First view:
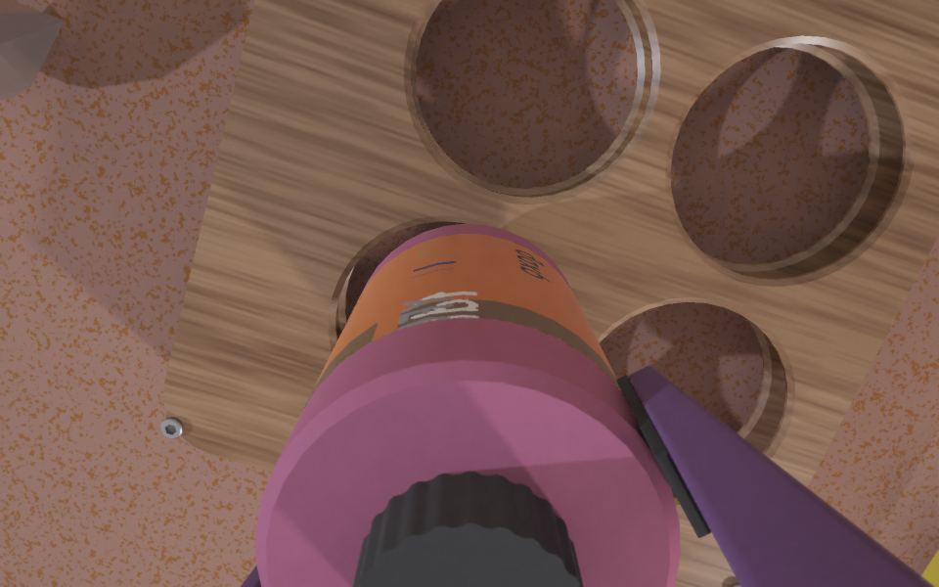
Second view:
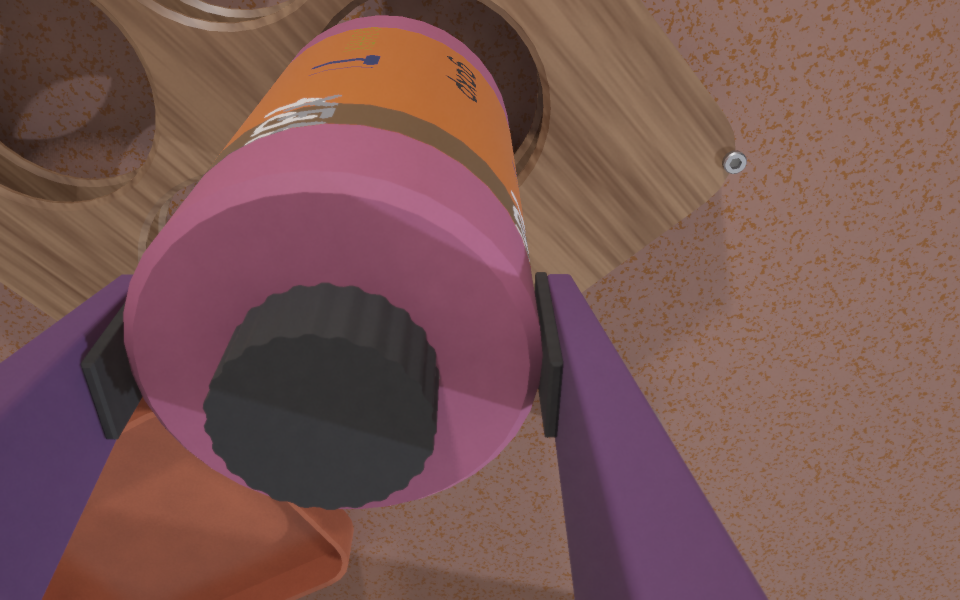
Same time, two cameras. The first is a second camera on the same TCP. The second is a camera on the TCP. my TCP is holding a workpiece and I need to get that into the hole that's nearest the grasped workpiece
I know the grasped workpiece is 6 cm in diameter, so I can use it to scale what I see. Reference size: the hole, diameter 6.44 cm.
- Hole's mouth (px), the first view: (444, 331)
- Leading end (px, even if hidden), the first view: (467, 332)
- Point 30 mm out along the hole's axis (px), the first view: (441, 370)
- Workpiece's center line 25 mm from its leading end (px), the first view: (467, 367)
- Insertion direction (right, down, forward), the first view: [0.00, -0.28, 0.96]
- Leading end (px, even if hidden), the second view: (391, 136)
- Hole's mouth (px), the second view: (426, 113)
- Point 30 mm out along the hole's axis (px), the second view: (420, 153)
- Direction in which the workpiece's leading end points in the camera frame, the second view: [-0.02, -0.53, 0.85]
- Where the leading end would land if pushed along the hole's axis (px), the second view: (396, 117)
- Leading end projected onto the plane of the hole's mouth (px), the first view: (467, 315)
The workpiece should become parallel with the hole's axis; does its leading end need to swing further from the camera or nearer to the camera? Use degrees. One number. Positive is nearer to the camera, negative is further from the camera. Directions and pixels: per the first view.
-0.1
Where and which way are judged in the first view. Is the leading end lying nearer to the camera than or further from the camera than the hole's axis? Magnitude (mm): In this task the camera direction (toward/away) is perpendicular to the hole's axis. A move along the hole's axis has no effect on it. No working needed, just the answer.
5.2 mm nearer
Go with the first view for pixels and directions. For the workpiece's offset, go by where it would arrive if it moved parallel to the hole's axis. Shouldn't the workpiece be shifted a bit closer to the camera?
No
